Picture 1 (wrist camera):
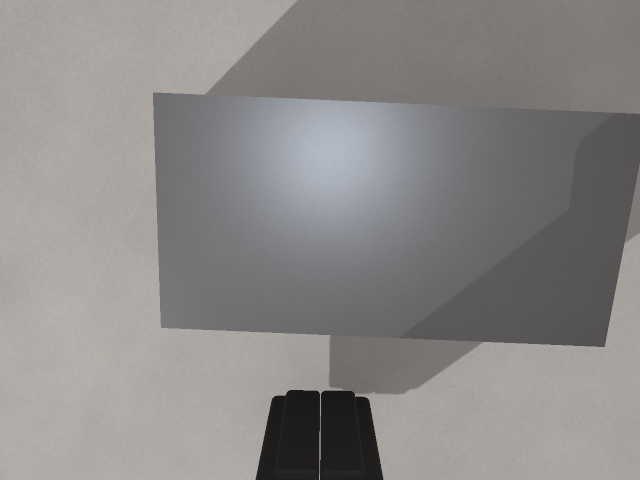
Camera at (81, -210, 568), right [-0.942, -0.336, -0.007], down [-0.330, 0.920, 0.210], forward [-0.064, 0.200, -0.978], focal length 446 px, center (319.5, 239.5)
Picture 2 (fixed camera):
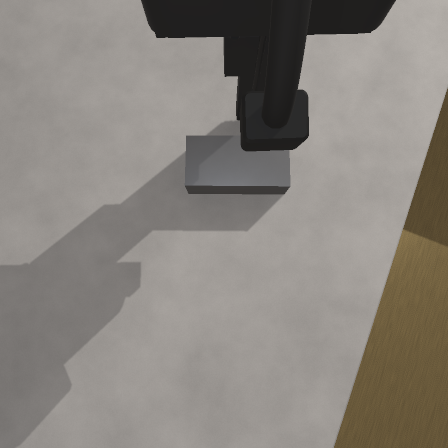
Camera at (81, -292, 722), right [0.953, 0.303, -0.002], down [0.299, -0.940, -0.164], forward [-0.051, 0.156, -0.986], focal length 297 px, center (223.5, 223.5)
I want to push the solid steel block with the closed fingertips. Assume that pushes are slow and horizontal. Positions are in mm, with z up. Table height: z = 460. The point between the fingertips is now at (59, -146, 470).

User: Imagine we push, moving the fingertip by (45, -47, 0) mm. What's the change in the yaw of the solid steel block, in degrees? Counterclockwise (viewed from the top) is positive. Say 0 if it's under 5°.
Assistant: -37
